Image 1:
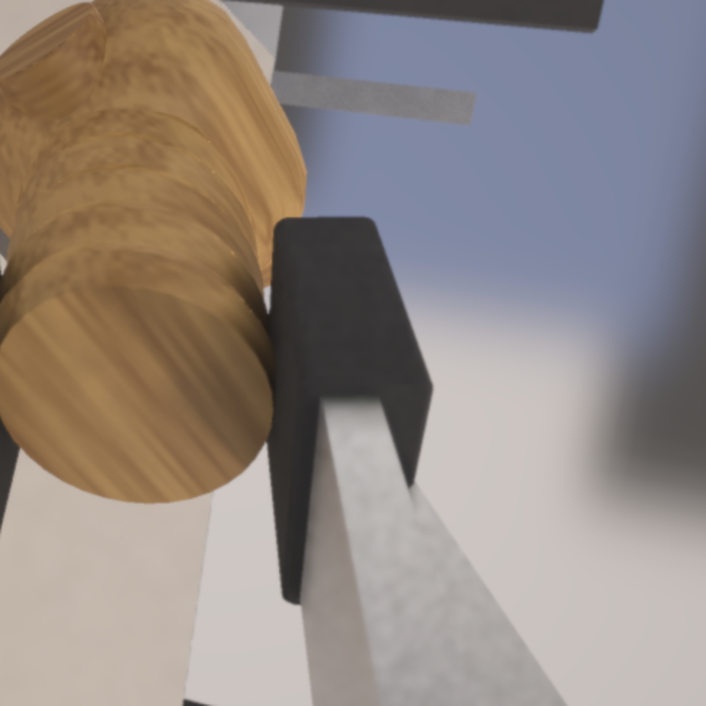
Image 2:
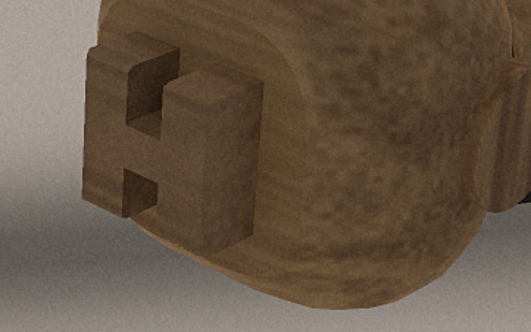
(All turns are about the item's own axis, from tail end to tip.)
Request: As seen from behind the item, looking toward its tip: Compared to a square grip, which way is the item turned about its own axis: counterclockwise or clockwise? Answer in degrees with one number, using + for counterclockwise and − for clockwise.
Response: 29
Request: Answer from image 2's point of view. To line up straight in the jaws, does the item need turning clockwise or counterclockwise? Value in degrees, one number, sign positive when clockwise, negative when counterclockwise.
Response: -29
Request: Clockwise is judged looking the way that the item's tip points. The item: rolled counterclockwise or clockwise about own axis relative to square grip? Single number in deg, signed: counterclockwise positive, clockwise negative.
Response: 29
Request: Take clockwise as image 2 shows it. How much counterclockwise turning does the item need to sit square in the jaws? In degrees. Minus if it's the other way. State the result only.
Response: 29
